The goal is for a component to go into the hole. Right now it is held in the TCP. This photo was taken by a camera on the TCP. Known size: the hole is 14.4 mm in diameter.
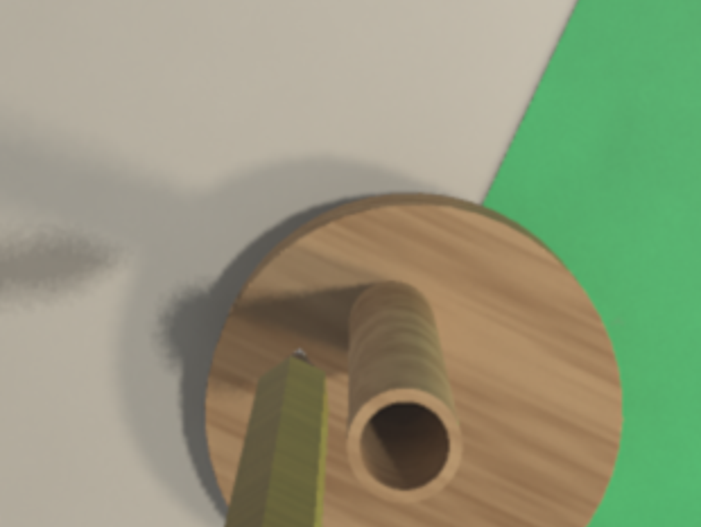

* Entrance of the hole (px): (404, 445)
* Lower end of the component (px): (299, 353)
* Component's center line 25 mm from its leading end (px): (292, 404)
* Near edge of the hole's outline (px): (405, 400)
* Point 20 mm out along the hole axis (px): (409, 494)
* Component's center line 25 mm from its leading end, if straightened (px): (292, 404)
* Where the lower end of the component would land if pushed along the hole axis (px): (300, 350)
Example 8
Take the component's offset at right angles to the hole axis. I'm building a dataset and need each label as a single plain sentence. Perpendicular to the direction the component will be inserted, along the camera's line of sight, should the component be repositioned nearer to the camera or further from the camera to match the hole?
It should be repositioned further from the camera.
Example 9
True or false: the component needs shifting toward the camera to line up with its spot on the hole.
False
